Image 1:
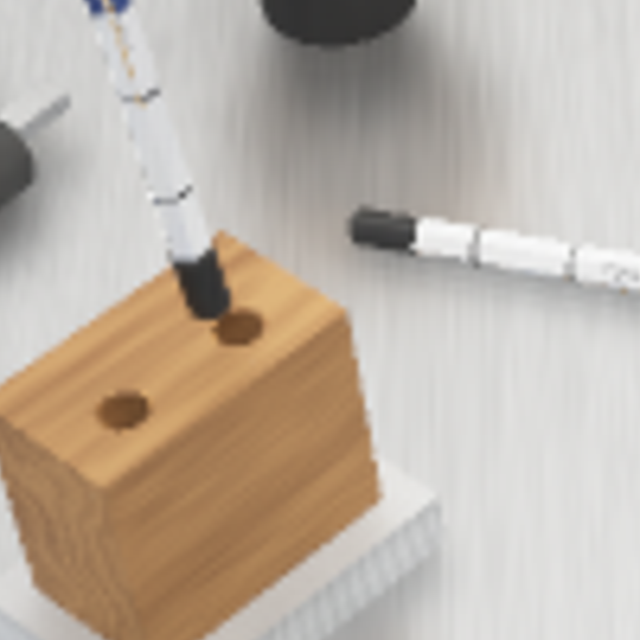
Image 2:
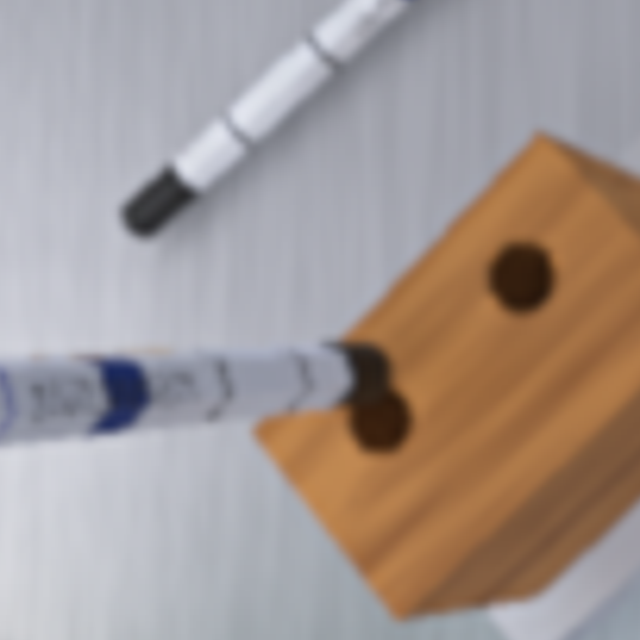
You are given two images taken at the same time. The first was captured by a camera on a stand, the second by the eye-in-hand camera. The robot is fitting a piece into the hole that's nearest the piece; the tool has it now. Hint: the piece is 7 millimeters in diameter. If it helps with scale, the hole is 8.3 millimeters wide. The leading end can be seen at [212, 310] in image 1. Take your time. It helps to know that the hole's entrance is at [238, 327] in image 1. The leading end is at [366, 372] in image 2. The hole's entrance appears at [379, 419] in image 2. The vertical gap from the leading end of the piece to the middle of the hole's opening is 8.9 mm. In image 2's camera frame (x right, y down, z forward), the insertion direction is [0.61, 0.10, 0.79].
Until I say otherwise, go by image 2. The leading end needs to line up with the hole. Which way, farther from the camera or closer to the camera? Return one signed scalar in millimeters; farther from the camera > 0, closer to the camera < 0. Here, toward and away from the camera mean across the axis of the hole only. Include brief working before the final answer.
Image 2: leading end at [366, 372], hole at [379, 419]
Image 1: leading end at [212, 310], hole at [238, 327]
Let g be the gap along the axis, d the offset away from image 2's camera, and s the offset downward in image 2
s ≈ -5.2 mm
In image 2 it looks 1.8 mm out along the axis: 0.44 g + 0.9 d + 0.02 s = 1.8
In image 1 it looks 3.3 mm out along the axis: 0.73 g - 0.16 d + 0.66 s = 3.3
Solving: g = 8.7 mm, d = -2.2 mm
=> 2.2
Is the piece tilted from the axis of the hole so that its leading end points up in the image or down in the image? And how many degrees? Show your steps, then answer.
Leading end at [366, 372]
50 mm back along its center line: [161, 389]
If it were straight, that would be at [116, 343]
The difference has a component of 41.2 px down in the image
At about 11.25 px/mm, that's 41.2 / 11.25 = 3.7 mm
Its back end leans asin(3.7 / 50) = 4° that way, so its leading end points up in the image
=> up, 4°
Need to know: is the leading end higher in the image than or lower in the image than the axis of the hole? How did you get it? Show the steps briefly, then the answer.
Leading end at [366, 372], hole at [379, 419]
Gap along the axis ≈ 8.9 mm
Pushed straight in, it lands at [400, 376]
Its miss has a component of 45.0 px up in the image
Scale that way ≈ 8.59 px/mm
Offset = 45.0 / 8.59 = 5.2 mm
=> higher
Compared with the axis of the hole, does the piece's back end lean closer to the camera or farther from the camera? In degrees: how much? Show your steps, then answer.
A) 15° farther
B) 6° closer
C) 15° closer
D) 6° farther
Leading end at [366, 372]
50 mm back along its center line: [161, 389]
If it were straight, that would be at [116, 343]
The difference has a component of 46.7 px closer to the camera
At about 9.48 px/mm, that's 46.7 / 9.48 = 4.9 mm
Its back end leans asin(4.9 / 50) = 6° that way, so its leading end points farther from the camera
=> B
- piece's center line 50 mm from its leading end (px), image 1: [125, 50]
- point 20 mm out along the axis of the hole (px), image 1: [217, 234]
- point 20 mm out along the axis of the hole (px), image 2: [297, 414]
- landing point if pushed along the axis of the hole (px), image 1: [221, 350]
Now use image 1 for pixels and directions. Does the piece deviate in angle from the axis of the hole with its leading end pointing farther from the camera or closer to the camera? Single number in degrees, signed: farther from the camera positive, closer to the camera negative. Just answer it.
-5
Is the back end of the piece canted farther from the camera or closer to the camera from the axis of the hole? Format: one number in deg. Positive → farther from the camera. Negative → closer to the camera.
5
